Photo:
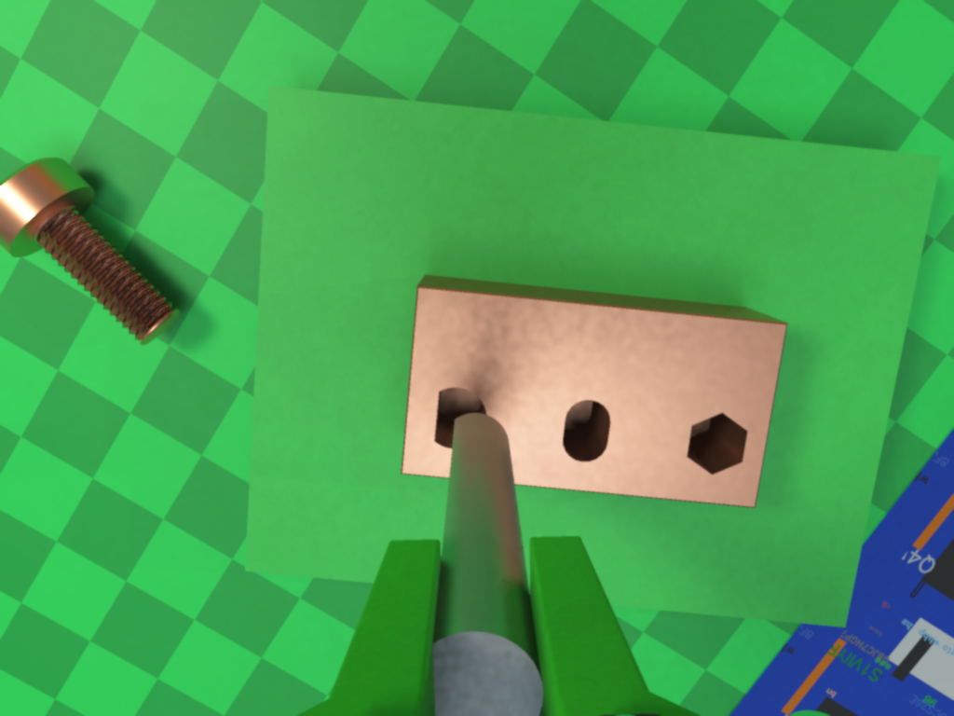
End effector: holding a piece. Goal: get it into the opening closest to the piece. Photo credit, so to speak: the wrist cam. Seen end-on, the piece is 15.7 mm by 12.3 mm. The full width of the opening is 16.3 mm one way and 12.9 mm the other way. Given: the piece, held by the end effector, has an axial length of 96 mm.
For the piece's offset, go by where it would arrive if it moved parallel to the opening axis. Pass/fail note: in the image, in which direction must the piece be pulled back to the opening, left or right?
Left

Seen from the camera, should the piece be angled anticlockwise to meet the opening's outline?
No
